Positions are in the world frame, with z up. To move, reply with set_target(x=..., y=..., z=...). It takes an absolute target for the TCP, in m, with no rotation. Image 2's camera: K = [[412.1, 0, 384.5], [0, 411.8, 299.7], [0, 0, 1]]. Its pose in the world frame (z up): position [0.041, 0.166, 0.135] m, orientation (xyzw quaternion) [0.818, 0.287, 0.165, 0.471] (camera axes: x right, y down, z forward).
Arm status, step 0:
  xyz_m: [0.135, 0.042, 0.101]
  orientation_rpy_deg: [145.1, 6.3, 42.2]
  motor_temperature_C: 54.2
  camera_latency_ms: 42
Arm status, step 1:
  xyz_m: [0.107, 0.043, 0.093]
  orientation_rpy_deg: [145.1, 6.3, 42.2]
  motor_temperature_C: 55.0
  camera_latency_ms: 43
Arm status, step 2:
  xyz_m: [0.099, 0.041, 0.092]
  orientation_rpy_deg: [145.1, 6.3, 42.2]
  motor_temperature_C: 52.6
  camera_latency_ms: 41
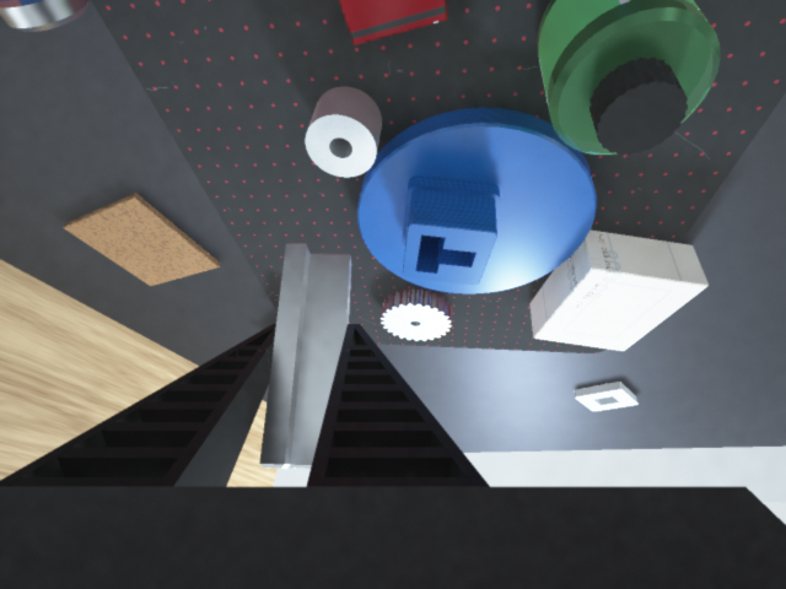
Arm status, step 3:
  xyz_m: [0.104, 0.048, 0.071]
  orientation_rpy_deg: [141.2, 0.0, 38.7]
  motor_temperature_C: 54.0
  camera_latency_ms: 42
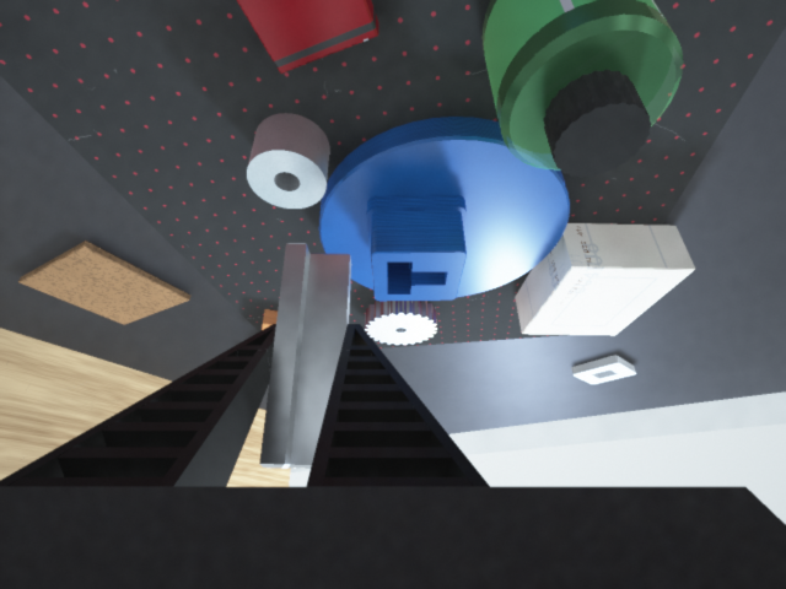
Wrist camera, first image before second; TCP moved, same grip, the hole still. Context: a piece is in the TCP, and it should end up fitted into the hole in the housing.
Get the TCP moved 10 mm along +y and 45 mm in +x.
set_target(x=0.149, y=0.058, z=0.071)

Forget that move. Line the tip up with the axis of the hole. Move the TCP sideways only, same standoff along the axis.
set_target(x=0.145, y=0.056, z=0.071)
